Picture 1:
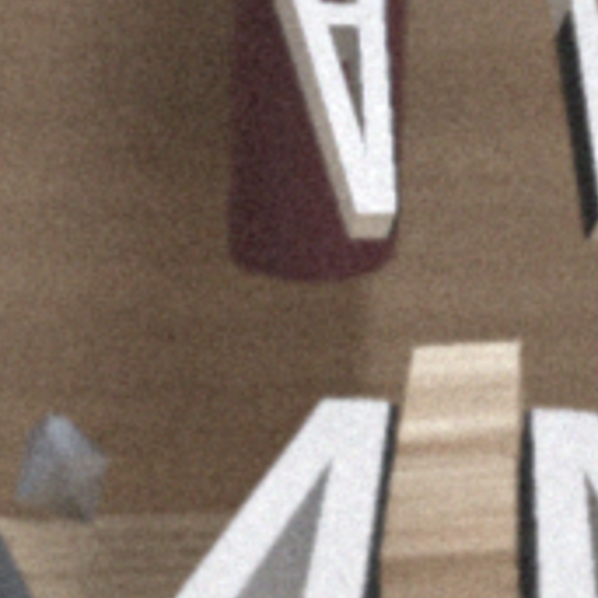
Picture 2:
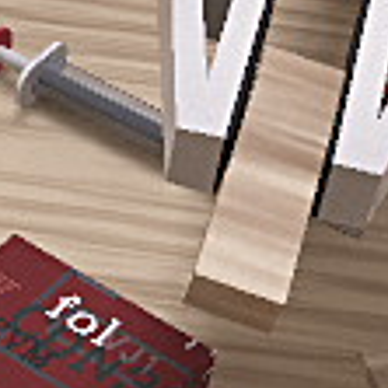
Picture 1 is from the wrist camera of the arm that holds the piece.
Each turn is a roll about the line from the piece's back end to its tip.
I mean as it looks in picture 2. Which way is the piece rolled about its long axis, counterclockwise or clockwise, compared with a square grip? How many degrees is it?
7 degrees clockwise
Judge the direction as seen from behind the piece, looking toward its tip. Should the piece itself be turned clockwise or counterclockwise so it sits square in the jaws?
Clockwise
